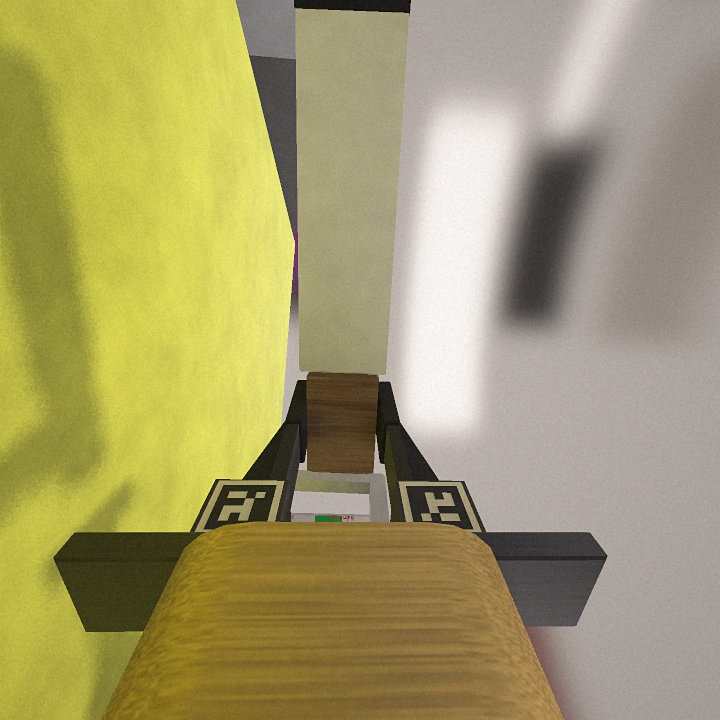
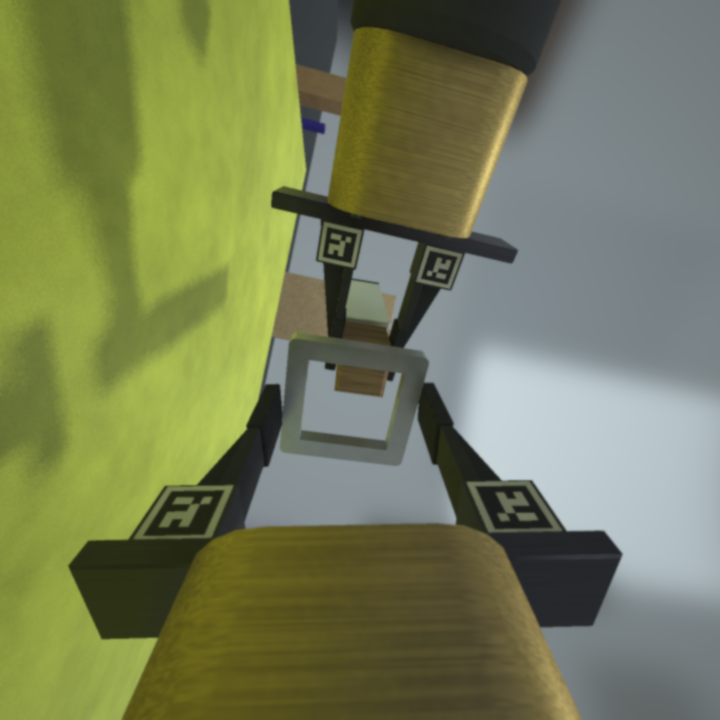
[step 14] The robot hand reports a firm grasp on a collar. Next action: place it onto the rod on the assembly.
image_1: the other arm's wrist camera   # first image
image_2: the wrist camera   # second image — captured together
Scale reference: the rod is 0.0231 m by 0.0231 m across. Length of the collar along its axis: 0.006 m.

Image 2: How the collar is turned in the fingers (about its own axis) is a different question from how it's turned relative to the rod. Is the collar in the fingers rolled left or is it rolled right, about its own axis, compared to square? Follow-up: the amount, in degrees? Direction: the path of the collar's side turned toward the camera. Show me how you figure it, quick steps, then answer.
Across its leading end, its midline runs from (286, 390) to (412, 407)
Square in the fingers, that would run from (286, 399) to (413, 399)
So it's rolled about 9° right
Answer: 9° right

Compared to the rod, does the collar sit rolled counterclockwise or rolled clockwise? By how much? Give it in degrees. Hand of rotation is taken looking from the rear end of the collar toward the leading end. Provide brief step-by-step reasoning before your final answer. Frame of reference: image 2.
Across its leading end, its midline runs from (286, 390) to (412, 407)
Matched to the rod, that would run from (286, 390) to (412, 407)
So it's rolled about 0°
Answer: 0°

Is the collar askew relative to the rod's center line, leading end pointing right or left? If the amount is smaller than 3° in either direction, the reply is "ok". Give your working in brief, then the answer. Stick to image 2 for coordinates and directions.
Leading end at (350, 399)
10 mm back along its center line: (350, 413)
If it were straight, that would be at (350, 414)
The difference has a component of 0.0 px right
At about 2.75 px/mm, that's 0.0 / 2.75 = 0.0 mm
Its rear end leans asin(0.0 / 10) = 0° that way
Answer: ok
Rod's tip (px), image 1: (342, 458)
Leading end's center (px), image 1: (326, 507)
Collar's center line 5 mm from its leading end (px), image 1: (326, 517)
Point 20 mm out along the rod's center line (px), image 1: (340, 502)
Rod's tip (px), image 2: (362, 374)
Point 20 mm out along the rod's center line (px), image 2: (364, 397)
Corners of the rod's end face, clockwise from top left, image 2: (345, 352), (387, 358), (379, 395), (338, 390)
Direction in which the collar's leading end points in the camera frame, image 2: [-0.02, -0.42, 0.91]
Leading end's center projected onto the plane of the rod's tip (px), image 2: (350, 372)
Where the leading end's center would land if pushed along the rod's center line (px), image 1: (327, 457)
